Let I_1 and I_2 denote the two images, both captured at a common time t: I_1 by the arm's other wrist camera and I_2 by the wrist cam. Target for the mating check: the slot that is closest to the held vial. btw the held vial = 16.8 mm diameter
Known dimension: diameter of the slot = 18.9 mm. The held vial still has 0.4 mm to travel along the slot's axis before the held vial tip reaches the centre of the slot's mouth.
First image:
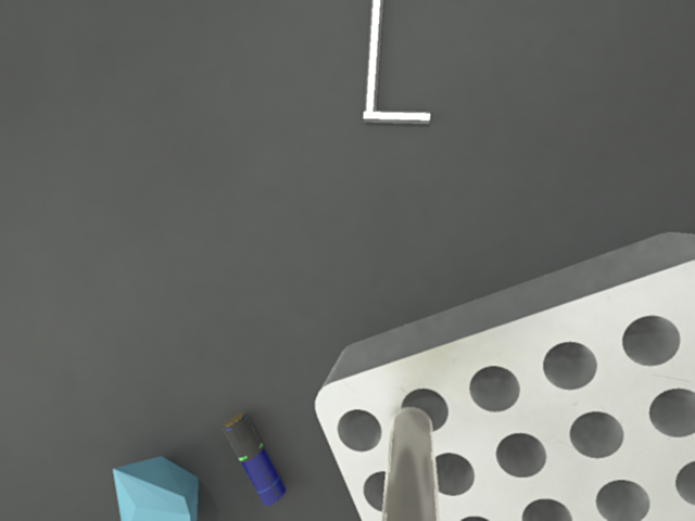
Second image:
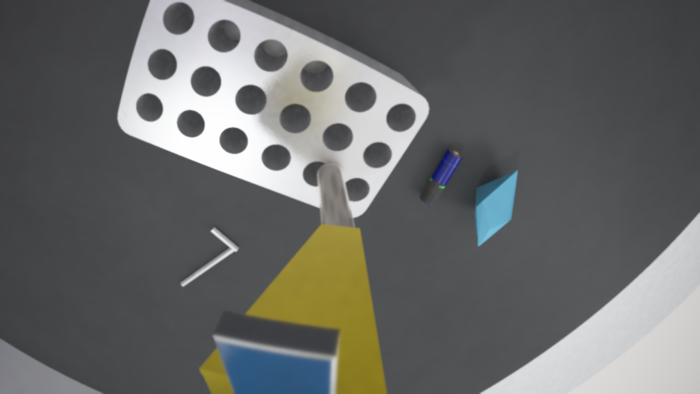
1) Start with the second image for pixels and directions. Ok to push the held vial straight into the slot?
No. Swing the held vial's tail end 2° to the far side, pivoting on its tip. Shift the held vial 8 mm left. Then push it straight in.
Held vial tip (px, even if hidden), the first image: (411, 425)
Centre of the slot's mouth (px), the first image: (424, 410)
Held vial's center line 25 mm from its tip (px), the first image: (411, 462)
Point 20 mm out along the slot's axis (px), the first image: (424, 436)
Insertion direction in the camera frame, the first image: [0.17, -0.13, 0.98]
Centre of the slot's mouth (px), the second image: (317, 174)
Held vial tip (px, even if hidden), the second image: (329, 173)
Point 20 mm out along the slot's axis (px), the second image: (318, 191)
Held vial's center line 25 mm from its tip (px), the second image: (332, 193)
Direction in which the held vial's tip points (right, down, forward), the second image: [-0.11, -0.52, 0.85]
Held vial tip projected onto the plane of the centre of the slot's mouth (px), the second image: (329, 173)
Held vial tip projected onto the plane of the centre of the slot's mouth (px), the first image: (411, 424)
